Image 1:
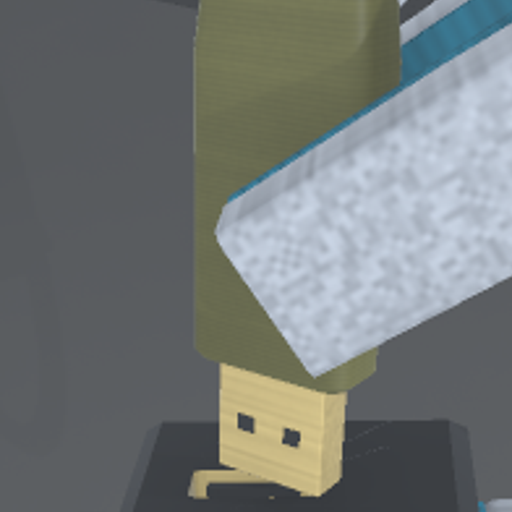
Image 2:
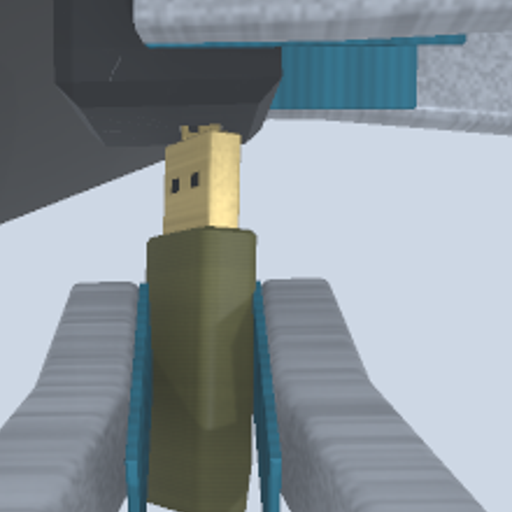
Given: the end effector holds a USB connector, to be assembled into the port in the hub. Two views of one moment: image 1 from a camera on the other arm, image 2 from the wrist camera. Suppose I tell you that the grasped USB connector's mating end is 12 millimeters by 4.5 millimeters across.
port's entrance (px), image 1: (251, 483)
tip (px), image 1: (279, 472)
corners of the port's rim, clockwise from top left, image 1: (194, 470), (314, 470), (312, 496), (187, 497)
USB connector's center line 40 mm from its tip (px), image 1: (295, 52)
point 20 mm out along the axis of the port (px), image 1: (239, 300)
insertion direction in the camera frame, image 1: [0.06, 0.84, 0.55]
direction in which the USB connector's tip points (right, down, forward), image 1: [-0.02, 0.86, 0.52]
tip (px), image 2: (201, 140)
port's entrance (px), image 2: (201, 132)
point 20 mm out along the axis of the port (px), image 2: (203, 287)
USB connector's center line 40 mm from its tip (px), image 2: (193, 460)
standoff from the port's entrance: 1.3 mm
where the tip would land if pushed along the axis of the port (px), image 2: (201, 129)
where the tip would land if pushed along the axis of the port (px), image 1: (279, 483)
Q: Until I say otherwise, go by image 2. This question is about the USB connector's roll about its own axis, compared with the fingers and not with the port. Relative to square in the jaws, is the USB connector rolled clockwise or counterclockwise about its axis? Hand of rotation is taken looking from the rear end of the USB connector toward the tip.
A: clockwise
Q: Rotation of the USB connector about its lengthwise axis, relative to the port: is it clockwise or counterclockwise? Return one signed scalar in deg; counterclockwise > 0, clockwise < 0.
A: -29
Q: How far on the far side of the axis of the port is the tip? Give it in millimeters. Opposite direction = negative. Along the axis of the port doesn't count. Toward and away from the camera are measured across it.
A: -2.9
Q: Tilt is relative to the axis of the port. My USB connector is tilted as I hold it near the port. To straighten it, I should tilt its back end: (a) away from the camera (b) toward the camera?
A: a
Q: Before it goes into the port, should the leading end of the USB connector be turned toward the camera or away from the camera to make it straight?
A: toward
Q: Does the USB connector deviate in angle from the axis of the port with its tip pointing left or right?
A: right
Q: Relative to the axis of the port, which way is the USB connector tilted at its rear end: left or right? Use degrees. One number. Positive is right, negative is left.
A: -2
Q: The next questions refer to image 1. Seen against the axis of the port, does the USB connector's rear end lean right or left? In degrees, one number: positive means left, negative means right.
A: -5
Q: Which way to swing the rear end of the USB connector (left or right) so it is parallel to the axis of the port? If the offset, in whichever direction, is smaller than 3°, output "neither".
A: left
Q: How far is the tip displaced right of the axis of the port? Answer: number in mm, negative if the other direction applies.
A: 2.8
